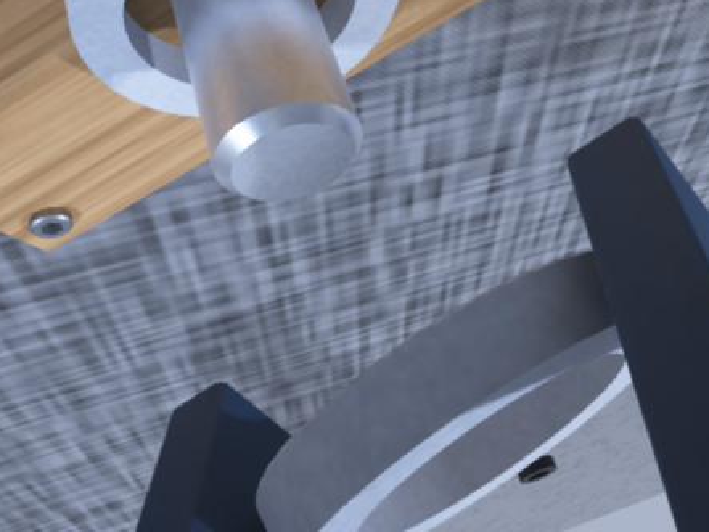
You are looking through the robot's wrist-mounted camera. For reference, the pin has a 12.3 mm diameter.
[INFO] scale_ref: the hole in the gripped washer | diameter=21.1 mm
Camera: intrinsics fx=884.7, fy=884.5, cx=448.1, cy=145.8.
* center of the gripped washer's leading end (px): (455, 386)
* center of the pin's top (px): (293, 164)
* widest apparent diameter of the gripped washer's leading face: 448 px
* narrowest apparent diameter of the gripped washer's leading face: 111 px
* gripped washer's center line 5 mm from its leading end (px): (495, 450)
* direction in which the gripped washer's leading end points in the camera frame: [-0.53, -0.72, 0.45]
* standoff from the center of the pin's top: 21.4 mm
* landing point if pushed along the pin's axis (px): (366, 146)
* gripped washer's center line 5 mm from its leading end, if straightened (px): (481, 456)
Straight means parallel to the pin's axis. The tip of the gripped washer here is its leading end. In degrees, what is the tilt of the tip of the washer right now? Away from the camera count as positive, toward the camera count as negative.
-4°
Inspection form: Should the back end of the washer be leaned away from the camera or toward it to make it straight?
The back end should be leaned 4° toward the camera.
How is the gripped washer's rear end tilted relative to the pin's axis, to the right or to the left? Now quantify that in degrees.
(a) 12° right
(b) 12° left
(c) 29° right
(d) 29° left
a
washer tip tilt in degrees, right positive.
-12
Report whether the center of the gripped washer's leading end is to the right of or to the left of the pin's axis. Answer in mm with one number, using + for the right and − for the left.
6.0
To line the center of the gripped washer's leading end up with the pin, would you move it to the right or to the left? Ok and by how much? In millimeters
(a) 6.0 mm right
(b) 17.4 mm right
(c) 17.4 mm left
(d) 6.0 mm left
d
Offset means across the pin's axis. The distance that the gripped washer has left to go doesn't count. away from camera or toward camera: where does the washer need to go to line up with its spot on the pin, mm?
toward camera, 0.9 mm
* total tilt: 13°
